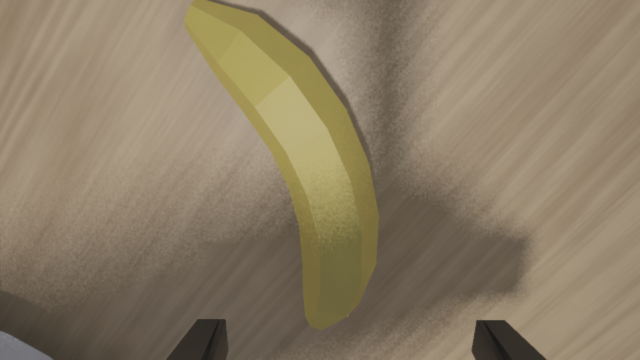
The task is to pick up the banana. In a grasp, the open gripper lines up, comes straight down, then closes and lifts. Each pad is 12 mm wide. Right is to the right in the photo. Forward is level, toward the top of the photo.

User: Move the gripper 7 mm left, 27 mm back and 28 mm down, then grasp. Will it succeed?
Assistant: No.
